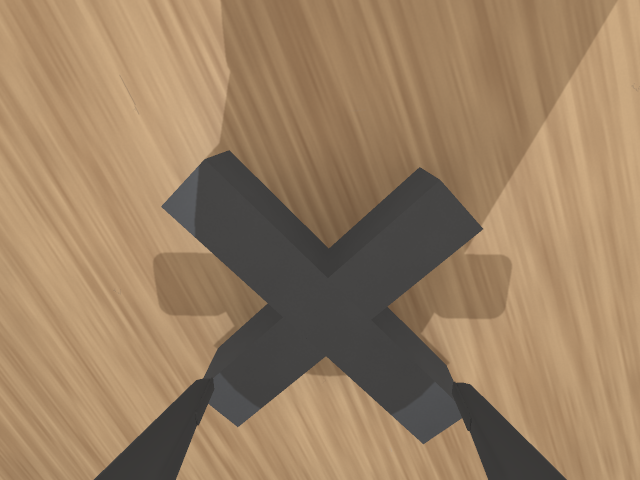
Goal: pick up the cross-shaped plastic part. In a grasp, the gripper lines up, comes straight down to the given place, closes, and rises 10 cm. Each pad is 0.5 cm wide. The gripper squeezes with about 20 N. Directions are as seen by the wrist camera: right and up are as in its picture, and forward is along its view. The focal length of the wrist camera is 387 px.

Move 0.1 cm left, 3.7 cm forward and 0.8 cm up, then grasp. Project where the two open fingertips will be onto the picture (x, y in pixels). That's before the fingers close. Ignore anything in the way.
(235, 333) and (419, 335)

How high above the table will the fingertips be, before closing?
1.4 cm

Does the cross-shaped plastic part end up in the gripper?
Yes

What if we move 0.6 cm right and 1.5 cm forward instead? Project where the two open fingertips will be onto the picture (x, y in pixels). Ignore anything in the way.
(242, 368) and (456, 371)

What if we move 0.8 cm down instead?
(213, 406) and (452, 411)

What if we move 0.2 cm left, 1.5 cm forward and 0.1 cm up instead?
(220, 365) and (433, 368)

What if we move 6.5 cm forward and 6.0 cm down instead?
(249, 455) and (407, 458)

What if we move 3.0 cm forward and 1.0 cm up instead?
(233, 332) and (426, 334)
